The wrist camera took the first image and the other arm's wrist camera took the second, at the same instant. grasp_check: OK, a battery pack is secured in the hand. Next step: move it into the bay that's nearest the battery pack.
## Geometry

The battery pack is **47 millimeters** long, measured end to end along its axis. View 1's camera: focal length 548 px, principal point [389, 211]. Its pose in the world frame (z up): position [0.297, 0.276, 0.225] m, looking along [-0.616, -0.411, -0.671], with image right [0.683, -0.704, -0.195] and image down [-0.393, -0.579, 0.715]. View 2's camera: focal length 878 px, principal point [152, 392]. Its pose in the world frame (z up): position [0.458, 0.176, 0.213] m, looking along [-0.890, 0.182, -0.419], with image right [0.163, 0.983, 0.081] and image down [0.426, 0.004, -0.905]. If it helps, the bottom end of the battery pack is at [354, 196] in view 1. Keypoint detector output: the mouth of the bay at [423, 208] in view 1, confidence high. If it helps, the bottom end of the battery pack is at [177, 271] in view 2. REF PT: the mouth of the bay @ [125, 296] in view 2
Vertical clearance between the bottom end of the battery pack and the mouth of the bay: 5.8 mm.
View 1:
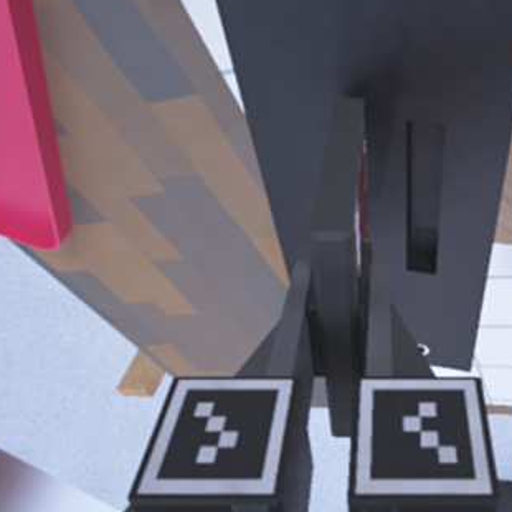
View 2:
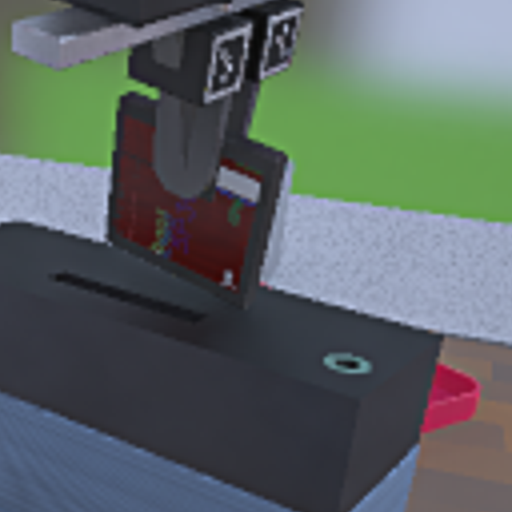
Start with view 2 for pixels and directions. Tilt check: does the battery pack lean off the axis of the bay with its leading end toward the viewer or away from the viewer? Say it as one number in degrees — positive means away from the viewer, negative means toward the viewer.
15.4
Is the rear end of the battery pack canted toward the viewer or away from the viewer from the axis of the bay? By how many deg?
15.4° toward
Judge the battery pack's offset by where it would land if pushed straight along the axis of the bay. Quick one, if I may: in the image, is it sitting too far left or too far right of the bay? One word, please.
right
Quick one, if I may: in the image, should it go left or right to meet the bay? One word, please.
left
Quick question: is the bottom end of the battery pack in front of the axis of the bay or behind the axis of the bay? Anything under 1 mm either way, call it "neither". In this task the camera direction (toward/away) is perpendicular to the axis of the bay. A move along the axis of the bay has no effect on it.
behind
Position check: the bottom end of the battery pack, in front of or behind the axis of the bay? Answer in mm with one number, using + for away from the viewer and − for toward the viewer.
9.1
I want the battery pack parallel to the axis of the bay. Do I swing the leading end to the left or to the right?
right
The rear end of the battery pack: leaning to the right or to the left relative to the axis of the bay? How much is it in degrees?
2.6° right
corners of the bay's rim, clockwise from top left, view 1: [405, 120], [445, 124], [436, 274], [406, 270]
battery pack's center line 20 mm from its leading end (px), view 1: [349, 251]
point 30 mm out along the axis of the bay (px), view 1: [401, 309]
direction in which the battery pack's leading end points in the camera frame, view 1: [0.00, -0.59, 0.81]
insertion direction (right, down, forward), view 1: [0.20, -0.71, 0.67]
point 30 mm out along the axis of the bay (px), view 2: [132, 192]
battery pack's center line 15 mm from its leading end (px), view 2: [184, 227]
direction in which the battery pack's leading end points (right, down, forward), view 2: [-0.12, 0.76, 0.64]
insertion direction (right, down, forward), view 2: [-0.08, 0.90, 0.42]
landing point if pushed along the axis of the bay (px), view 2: [175, 290]
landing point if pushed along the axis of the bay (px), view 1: [360, 179]
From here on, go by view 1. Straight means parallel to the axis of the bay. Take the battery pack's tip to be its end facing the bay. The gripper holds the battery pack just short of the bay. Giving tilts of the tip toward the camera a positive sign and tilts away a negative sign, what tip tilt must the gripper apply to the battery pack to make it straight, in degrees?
+13.0°
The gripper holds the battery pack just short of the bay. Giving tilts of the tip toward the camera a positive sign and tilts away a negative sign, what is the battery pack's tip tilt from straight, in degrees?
-13.0°
